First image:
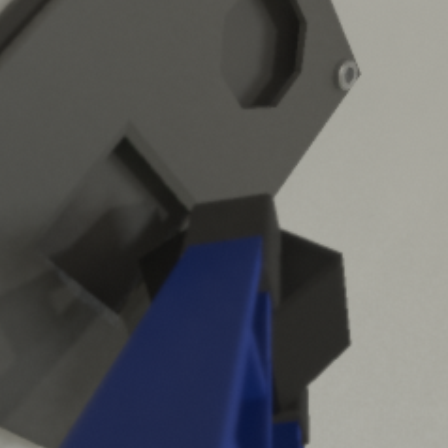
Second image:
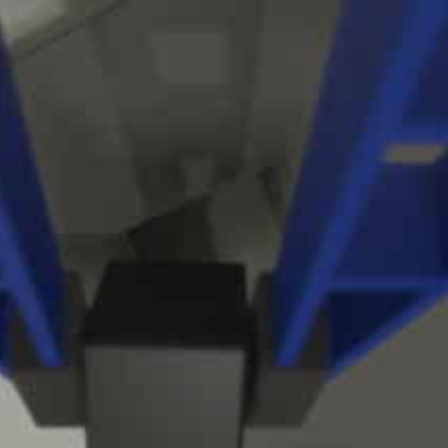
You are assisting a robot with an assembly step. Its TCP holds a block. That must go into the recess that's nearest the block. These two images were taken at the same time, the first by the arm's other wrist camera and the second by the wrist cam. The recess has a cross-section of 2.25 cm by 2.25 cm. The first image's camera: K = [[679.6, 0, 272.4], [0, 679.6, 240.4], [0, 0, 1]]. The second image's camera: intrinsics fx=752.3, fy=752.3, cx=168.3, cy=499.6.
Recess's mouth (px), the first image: (124, 230)
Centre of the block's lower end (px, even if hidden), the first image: (190, 273)
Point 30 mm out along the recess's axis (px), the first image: (257, 293)
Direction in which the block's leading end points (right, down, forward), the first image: [-0.73, -0.31, 0.61]
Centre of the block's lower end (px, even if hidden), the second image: (176, 324)
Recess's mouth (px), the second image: (226, 274)
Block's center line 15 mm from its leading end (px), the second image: (169, 373)
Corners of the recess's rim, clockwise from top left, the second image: (122, 232), (274, 165), (324, 314), (185, 366)
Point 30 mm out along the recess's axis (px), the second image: (225, 370)
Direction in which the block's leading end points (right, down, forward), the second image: [0.06, -0.58, 0.81]
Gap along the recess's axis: 0.0108 m
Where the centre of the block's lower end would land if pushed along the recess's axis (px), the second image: (180, 294)
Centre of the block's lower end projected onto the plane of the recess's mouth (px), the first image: (148, 253)

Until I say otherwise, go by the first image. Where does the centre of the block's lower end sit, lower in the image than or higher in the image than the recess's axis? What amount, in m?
0.0017 m lower

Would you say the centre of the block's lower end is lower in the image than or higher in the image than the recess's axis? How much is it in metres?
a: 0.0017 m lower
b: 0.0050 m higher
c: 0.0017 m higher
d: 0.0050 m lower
a

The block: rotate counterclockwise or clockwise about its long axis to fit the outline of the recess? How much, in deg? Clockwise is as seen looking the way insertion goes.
24° counterclockwise

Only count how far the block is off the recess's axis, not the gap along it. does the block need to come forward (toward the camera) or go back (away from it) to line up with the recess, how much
forward, 7.1 mm

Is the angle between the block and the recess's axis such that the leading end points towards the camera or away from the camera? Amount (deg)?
1° away

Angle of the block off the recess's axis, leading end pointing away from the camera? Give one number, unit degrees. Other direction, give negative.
+1

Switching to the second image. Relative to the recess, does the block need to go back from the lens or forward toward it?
Forward toward the lens, 3.3 mm.
